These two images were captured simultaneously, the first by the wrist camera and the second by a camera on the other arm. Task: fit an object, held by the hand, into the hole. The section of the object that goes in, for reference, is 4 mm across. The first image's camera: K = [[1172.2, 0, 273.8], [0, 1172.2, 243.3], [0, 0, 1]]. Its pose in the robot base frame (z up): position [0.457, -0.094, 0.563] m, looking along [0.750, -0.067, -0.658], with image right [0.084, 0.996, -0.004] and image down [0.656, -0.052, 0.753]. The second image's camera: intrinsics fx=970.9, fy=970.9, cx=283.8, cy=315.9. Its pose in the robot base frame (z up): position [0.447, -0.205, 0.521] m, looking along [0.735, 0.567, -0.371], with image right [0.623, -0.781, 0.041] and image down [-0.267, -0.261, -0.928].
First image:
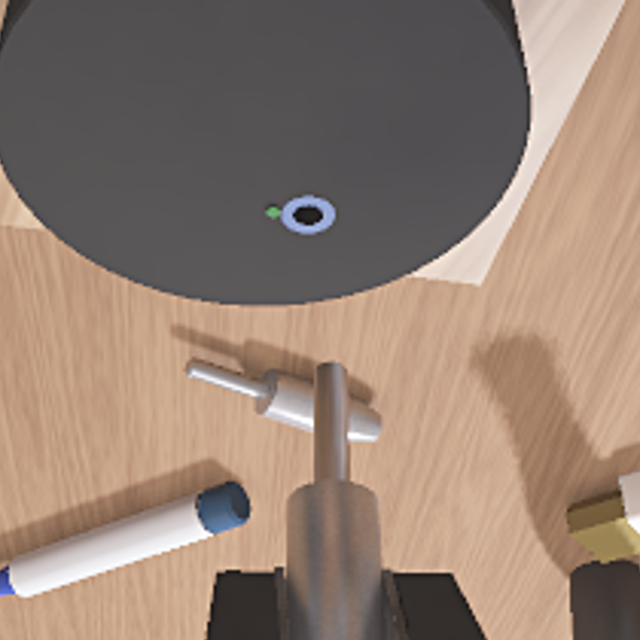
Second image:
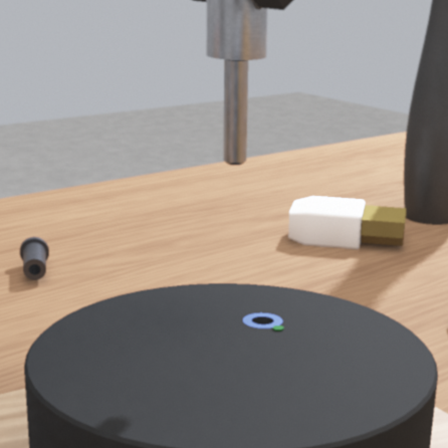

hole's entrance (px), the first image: (308, 215)
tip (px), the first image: (330, 368)
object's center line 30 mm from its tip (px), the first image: (334, 610)
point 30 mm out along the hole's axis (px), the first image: (311, 396)
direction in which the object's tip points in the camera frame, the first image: [0.02, -0.74, 0.67]
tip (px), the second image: (234, 163)
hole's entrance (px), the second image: (262, 320)
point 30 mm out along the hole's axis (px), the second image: (268, 161)
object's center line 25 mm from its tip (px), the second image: (237, 11)
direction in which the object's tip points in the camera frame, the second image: [-0.03, 0.92, 0.39]
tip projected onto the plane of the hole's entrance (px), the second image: (231, 325)
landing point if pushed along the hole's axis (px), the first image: (324, 184)

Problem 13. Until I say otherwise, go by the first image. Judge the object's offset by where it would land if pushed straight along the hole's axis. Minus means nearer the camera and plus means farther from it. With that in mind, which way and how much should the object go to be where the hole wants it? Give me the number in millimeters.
+6.0 mm

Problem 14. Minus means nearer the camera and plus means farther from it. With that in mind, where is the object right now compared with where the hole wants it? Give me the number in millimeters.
-6.0 mm

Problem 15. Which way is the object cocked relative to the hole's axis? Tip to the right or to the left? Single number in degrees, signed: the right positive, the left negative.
1

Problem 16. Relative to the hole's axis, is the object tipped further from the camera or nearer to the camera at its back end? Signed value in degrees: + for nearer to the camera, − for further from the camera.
1

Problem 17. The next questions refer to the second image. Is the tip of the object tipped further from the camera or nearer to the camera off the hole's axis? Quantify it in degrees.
further, 1 deg
